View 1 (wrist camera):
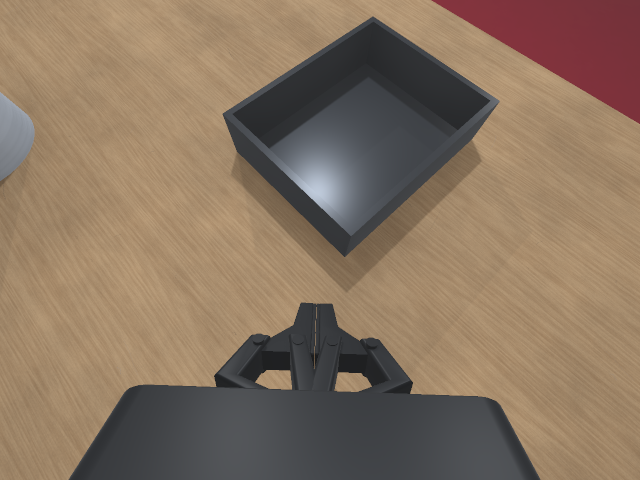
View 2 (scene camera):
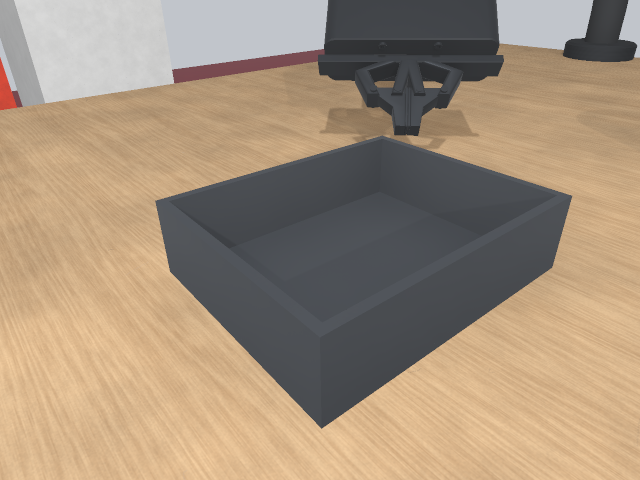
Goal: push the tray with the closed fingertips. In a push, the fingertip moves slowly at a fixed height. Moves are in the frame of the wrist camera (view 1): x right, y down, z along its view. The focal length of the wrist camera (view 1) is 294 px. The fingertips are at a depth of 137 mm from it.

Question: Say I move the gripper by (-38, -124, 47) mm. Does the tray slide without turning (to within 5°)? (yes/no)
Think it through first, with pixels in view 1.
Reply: The push goes from (316, 311) to (256, 96).
In view 1, it goes mostly up.
The center of mass is at (358, 133). Projected to the push's height, it's at (362, 117).
The push's line passes left of the center of mass.
Pushing up, left of the center of mass, turns it clockwise.
Answer: no
